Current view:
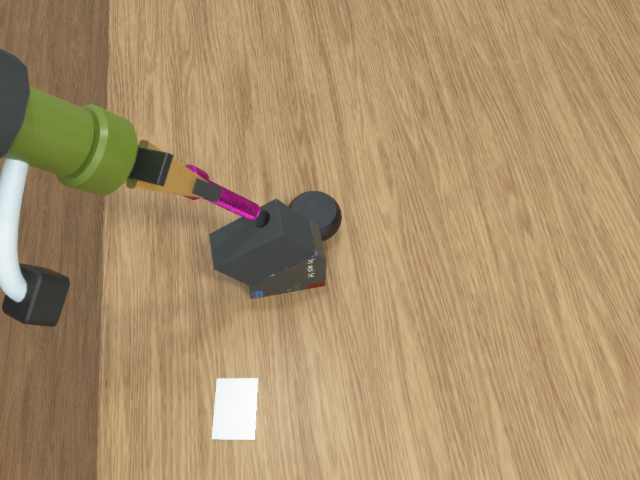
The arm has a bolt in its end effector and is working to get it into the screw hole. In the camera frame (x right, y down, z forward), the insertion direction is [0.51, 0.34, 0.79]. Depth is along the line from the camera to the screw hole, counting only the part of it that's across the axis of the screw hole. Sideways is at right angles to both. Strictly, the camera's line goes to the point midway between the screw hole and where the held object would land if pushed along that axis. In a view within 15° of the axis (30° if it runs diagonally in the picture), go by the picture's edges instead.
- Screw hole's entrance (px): (262, 219)
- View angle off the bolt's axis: 45°
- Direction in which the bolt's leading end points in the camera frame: [0.56, 0.28, 0.78]
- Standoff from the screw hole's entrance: 15.2 mm
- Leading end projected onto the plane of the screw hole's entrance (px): (263, 218)
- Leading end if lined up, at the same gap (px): (251, 212)

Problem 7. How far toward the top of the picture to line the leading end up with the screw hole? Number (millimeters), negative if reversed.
-1.3

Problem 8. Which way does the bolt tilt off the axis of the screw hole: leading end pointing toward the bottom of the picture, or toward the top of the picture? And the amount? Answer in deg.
5° up

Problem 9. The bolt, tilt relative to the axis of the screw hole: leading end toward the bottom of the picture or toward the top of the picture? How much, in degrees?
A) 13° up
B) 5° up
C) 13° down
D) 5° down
B

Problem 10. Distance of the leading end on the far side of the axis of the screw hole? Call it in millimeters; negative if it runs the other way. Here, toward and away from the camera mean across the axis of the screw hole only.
-1.2
